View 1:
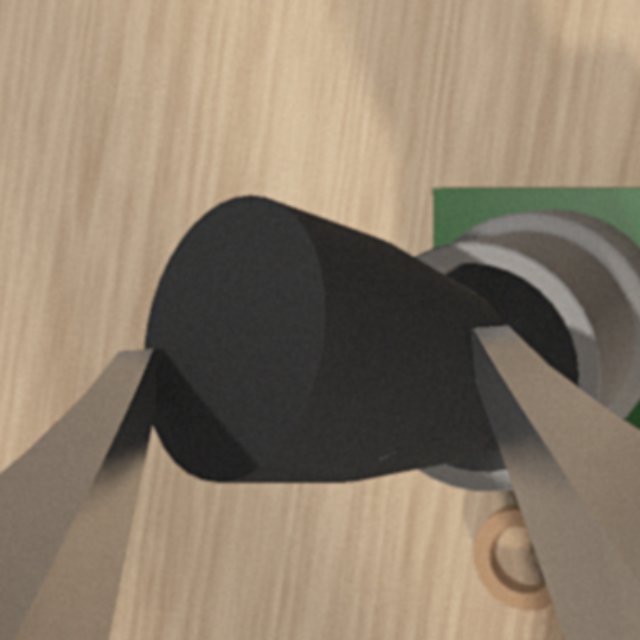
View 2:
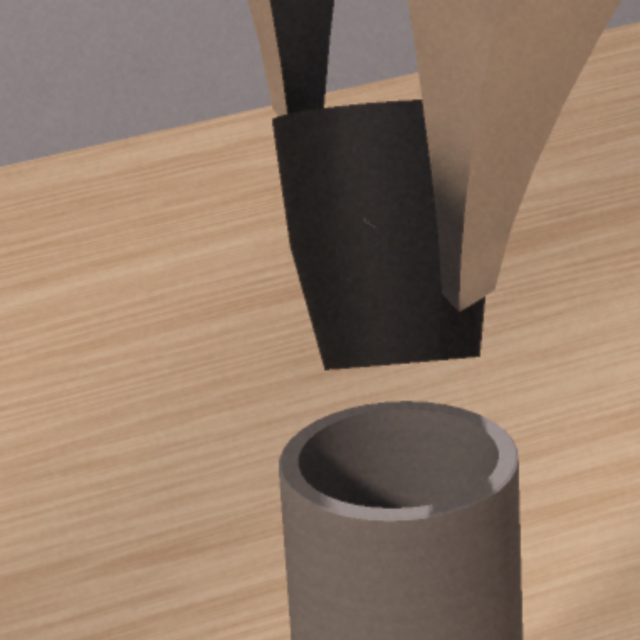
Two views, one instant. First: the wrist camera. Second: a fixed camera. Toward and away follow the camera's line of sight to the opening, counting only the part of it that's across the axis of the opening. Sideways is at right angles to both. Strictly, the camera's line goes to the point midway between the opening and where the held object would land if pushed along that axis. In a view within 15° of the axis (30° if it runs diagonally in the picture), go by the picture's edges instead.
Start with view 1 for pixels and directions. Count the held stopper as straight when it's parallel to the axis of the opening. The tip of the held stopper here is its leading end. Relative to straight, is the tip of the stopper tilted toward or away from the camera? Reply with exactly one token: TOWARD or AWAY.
TOWARD

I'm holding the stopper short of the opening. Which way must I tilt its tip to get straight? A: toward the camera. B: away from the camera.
B

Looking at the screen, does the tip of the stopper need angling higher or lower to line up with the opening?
Higher

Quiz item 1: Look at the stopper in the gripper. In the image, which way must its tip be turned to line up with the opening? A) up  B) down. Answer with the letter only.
A

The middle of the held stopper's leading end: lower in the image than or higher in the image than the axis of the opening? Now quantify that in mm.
1.5 mm higher

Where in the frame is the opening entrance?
(472, 366)

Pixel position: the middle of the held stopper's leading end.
(442, 373)

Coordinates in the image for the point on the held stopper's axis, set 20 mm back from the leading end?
(346, 355)

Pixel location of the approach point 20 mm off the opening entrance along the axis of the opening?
(437, 388)

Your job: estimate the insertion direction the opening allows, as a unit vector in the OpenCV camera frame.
[0.41, 0.02, 0.91]

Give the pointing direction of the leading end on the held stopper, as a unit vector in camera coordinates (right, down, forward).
[0.74, 0.25, 0.63]

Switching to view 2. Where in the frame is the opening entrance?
(398, 457)

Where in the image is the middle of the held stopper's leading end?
(402, 363)

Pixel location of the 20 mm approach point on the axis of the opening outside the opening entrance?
(393, 350)

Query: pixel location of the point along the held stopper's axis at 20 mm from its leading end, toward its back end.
(391, 240)

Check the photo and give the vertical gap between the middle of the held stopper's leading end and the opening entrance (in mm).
17.0

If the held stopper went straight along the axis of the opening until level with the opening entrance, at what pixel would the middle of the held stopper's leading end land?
(406, 454)

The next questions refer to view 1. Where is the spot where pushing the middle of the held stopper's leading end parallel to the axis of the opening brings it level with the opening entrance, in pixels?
(472, 356)
